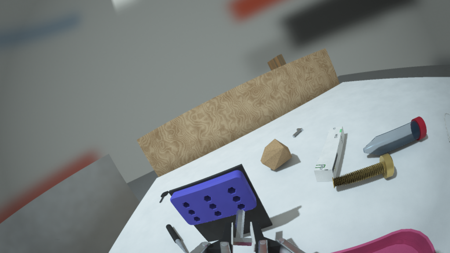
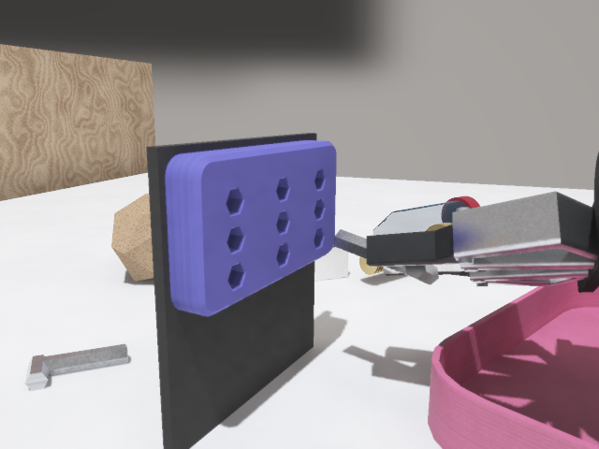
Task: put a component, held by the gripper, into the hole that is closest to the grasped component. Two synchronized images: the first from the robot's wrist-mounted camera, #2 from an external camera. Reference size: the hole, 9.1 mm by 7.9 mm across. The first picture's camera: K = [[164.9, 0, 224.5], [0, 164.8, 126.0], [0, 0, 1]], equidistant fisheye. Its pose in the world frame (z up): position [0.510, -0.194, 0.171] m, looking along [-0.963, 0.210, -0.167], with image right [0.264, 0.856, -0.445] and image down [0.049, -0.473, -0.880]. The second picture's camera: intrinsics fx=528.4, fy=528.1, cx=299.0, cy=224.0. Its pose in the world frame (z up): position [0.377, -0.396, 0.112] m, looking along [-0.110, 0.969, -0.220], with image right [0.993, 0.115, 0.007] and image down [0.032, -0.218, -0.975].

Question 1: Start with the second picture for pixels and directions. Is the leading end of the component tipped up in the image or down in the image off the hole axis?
Up
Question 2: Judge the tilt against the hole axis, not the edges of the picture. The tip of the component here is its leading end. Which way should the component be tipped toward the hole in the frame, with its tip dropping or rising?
dropping
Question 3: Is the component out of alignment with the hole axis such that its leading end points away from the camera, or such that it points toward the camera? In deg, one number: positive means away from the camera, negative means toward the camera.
5
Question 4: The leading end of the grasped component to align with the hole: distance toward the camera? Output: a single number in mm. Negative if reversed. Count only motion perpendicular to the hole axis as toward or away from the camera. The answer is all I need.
-0.2
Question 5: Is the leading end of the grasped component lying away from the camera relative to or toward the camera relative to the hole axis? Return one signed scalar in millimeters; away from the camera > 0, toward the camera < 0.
-0.2
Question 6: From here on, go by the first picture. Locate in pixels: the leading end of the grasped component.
(240, 211)
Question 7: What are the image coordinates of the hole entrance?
(241, 206)
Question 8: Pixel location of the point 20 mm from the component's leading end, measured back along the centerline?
(239, 227)
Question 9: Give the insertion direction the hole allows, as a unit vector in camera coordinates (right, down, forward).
[0.09, -0.23, 0.97]
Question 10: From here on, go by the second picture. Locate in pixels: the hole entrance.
(319, 238)
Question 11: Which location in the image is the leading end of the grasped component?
(338, 238)
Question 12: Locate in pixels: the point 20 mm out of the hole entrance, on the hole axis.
(364, 245)
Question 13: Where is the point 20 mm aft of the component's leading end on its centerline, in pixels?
(381, 254)
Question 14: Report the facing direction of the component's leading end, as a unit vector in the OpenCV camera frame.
[-0.78, -0.30, 0.55]
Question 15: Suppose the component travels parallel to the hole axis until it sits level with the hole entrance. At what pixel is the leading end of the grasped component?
(319, 235)
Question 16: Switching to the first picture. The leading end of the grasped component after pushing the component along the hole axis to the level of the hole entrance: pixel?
(240, 206)
